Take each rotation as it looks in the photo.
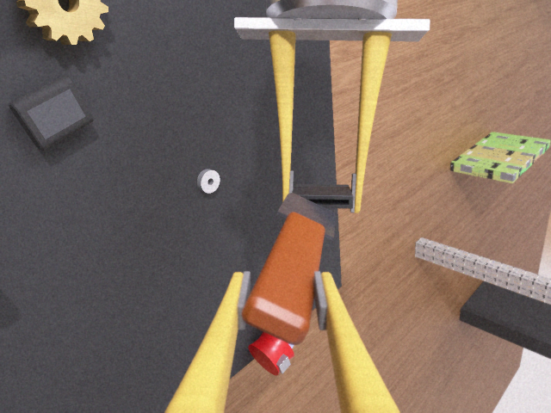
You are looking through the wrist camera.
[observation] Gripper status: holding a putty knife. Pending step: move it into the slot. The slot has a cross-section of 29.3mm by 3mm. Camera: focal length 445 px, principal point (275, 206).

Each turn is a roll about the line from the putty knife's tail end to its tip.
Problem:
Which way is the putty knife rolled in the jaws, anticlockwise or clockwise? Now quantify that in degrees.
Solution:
clockwise, 24 degrees

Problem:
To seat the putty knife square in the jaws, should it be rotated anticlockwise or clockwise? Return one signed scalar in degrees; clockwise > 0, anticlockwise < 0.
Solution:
-24
